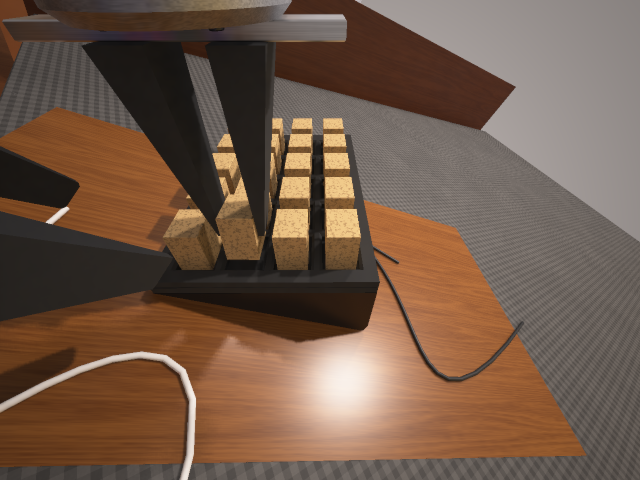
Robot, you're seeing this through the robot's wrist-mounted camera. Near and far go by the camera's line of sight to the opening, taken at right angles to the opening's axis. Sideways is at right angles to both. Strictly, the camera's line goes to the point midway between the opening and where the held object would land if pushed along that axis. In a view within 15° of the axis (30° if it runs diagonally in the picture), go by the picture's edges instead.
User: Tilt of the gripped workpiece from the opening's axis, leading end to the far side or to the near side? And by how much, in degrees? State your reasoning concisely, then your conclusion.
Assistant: If it were straight, the gripped workpiece would be seen about 45° from end-on
It's seen about 50° from end-on
Its rear end leans 50 - 45 = 5° to the far side, so its leading end points to the near side
Final answer: Near side, 5 degrees

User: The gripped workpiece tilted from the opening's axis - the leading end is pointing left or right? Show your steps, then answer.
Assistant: Leading end at x=247, y=246
30 mm back along its center line: x=240, y=209
If it were straight, that would be at x=237, y=212
The difference has a component of 2.9 px right
At about 1.71 px/mm, that's 2.9 / 1.71 = 1.7 mm
Its rear end leans asin(1.7 / 30) = 3° that way, so its leading end points left
Final answer: Left

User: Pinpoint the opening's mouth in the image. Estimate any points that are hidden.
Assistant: x=247, y=250

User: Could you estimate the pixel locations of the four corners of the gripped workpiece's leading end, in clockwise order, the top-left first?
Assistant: x=237, y=233, x=266, y=233, x=259, y=260, x=227, y=259

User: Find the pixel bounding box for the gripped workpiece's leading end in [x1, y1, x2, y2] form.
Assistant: [227, 233, 266, 260]

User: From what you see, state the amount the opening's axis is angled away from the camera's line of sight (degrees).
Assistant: 44 degrees

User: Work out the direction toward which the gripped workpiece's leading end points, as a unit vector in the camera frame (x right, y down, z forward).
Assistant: [-0.02, 0.76, 0.65]

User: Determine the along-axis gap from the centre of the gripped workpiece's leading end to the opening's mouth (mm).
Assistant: 5.9 mm

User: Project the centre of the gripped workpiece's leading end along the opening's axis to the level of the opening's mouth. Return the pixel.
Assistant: x=249, y=251

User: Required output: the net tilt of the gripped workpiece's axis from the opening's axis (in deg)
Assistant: 5 degrees
